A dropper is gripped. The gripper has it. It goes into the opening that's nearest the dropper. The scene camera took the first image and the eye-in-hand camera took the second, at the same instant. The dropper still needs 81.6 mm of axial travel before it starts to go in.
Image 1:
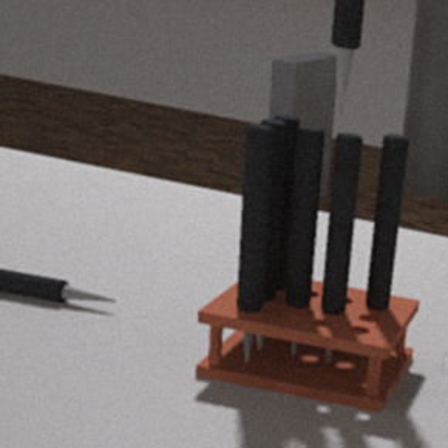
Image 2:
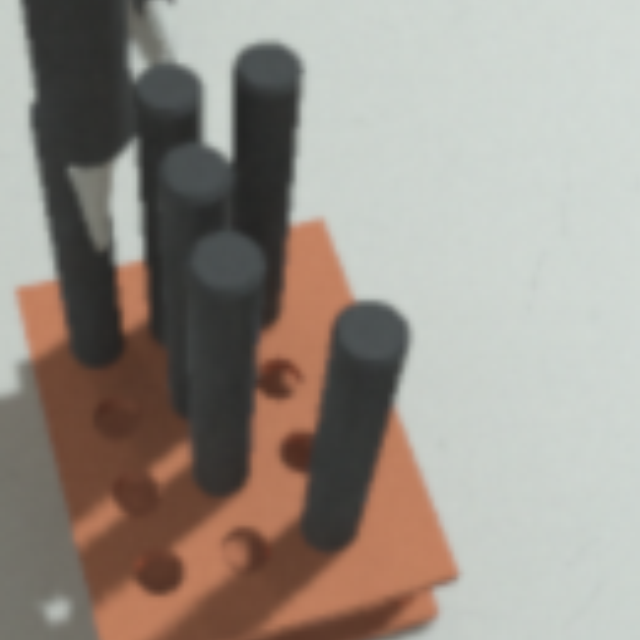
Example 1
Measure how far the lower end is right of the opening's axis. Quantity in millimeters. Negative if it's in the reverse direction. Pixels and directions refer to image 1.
-0.6
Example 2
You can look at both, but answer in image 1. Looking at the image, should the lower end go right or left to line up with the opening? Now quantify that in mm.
Right, 0.6 mm
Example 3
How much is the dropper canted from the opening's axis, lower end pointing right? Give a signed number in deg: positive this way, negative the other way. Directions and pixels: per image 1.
0.0
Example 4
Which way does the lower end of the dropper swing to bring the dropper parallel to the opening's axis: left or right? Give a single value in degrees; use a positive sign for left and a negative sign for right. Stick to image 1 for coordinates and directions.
0.0
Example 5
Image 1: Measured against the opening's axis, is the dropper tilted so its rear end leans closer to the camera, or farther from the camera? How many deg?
0.0°
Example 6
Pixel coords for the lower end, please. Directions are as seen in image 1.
(339, 113)
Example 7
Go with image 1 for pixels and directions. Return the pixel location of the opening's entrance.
(322, 323)
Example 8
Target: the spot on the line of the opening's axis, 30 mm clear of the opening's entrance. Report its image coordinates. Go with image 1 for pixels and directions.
(328, 250)
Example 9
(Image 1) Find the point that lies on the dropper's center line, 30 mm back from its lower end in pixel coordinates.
(347, 26)
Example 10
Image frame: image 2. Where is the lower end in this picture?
(101, 245)
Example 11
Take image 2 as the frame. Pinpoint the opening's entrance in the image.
(137, 493)
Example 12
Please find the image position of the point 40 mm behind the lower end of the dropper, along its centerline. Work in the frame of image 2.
(77, 32)
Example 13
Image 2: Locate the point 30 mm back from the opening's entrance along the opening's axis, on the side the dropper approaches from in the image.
(128, 422)
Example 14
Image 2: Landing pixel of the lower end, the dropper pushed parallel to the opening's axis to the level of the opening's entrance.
(132, 492)
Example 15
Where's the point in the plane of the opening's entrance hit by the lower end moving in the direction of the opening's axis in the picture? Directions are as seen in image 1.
(320, 323)
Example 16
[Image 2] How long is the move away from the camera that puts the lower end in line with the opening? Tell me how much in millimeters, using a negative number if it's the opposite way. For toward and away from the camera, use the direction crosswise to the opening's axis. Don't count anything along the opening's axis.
-0.3
